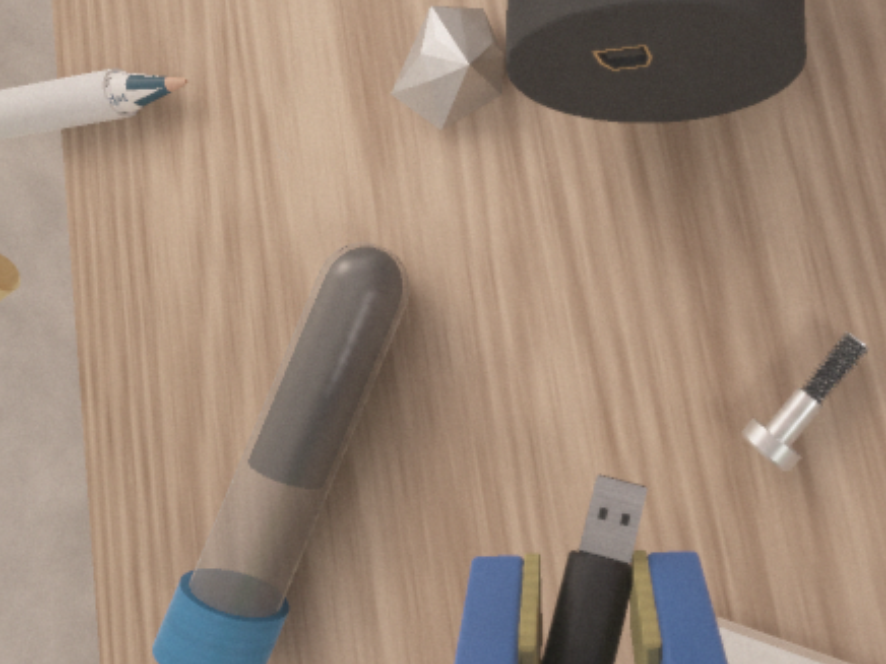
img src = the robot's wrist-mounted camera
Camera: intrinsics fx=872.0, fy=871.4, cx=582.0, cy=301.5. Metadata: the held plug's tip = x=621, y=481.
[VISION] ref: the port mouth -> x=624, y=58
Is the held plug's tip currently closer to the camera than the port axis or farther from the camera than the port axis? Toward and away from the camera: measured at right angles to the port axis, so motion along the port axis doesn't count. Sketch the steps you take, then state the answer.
Tip at x=621, y=481, port at x=624, y=58
Gap along the axis ≈ 72.3 mm
Pushed straight in, it lands at x=618, y=49
Its miss has a component of 8.6 px closer to the camera
Scale that way ≈ 2.45 px/mm
Offset = 8.6 / 2.45 = 3.5 mm
Final answer: Closer
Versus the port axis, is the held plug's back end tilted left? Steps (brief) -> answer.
Tip at x=621, y=481
20 mm back along its center line: x=590, y=610
If it were straight, that would be at x=621, y=612
The difference has a component of 31.3 px left
At about 6.49 px/mm, that's 31.3 / 6.49 = 4.8 mm
Its back end leans asin(4.8 / 20) = 14° that way, so its tip points right
Final answer: Yes
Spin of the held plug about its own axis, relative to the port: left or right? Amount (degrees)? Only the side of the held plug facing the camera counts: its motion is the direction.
Right, 17 degrees
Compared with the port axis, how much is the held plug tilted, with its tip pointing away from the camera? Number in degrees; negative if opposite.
+9
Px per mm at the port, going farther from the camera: 2.4
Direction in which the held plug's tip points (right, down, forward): [0.25, -0.93, 0.27]
